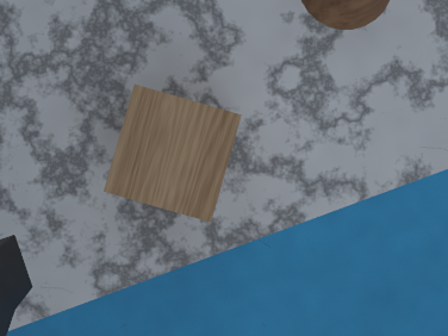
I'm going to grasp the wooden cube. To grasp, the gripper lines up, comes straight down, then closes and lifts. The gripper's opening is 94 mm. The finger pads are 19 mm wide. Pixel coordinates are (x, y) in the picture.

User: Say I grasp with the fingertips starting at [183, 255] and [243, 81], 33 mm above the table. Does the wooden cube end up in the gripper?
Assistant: Yes
